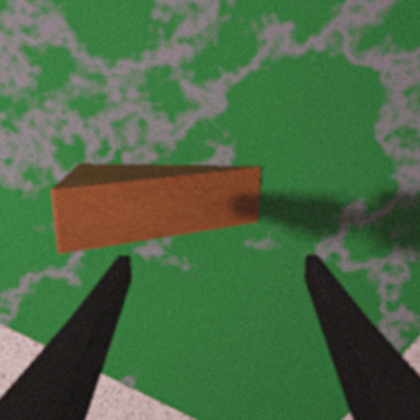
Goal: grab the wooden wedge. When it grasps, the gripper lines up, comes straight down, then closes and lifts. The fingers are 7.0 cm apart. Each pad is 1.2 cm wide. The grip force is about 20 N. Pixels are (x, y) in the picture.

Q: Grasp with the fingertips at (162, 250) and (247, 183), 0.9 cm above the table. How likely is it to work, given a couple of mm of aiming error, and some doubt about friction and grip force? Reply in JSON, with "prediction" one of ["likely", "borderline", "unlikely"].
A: {"prediction": "unlikely"}
